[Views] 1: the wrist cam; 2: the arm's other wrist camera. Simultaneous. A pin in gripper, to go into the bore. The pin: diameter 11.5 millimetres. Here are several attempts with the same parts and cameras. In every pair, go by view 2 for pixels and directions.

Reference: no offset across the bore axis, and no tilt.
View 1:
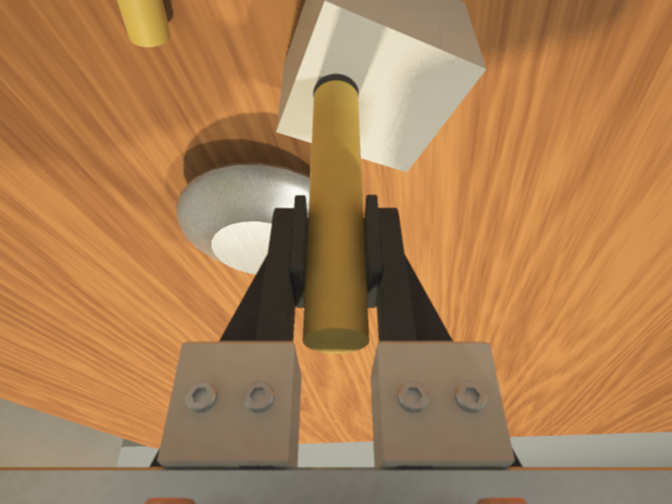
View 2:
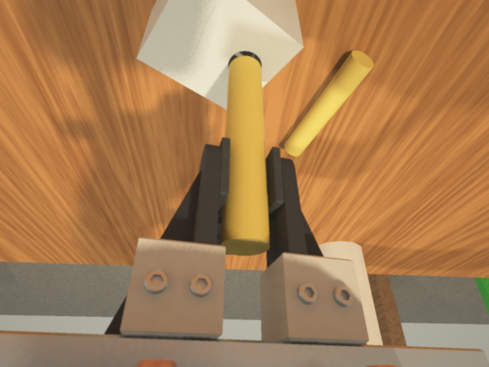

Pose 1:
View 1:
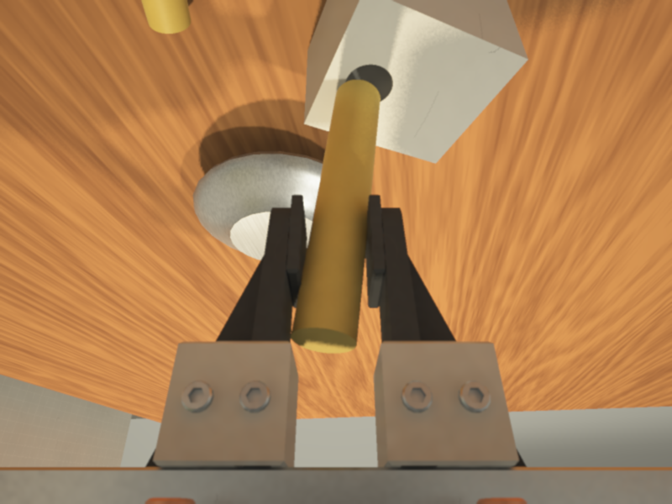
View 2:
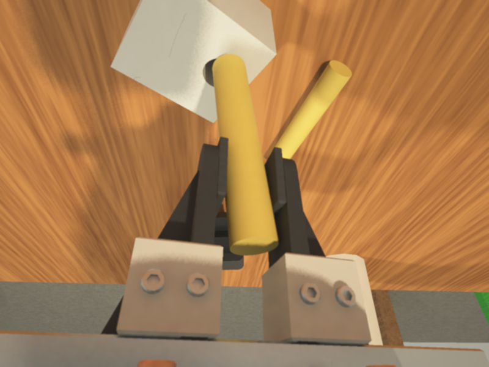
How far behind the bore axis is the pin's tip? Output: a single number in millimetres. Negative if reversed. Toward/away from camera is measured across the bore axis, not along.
-3.0
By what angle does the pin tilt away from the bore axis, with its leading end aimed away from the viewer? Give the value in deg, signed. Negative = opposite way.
-4
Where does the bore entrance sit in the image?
(219, 73)
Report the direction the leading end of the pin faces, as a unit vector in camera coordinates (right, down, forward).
[-0.12, -0.84, 0.53]

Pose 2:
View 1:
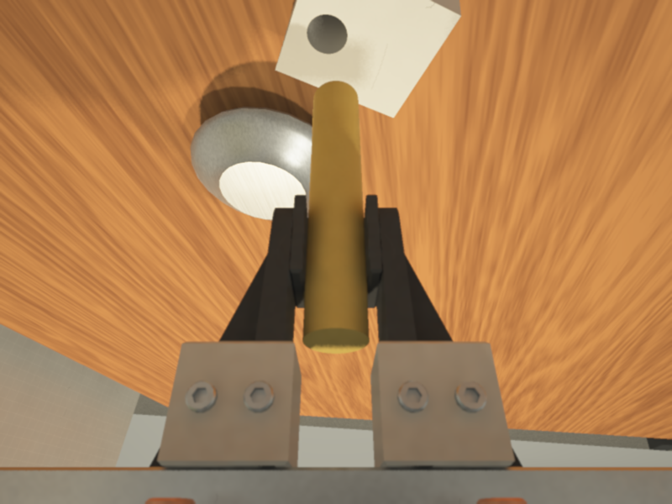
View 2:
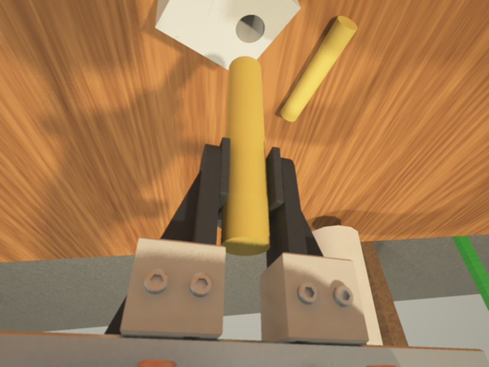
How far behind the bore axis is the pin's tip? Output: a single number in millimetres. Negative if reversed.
-2.7
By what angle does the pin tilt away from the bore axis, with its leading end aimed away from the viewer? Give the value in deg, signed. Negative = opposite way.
1
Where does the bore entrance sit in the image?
(250, 29)
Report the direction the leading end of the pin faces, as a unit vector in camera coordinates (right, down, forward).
[0.00, -0.83, 0.56]

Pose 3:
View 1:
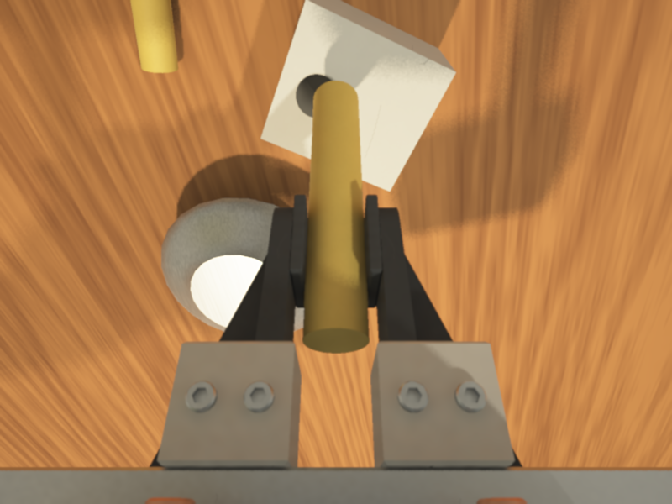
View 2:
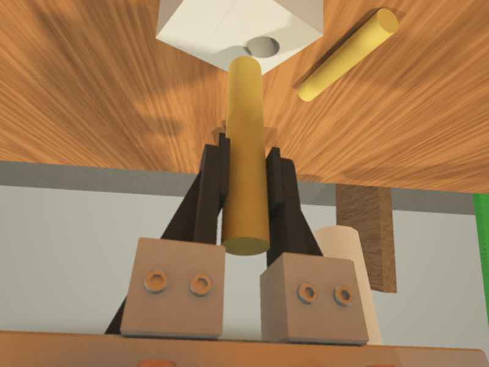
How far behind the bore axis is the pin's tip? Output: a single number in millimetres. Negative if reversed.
0.2
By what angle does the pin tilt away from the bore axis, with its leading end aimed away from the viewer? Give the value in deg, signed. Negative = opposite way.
21
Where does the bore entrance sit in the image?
(262, 47)
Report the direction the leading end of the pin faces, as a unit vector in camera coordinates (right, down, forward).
[0.00, -0.83, 0.56]
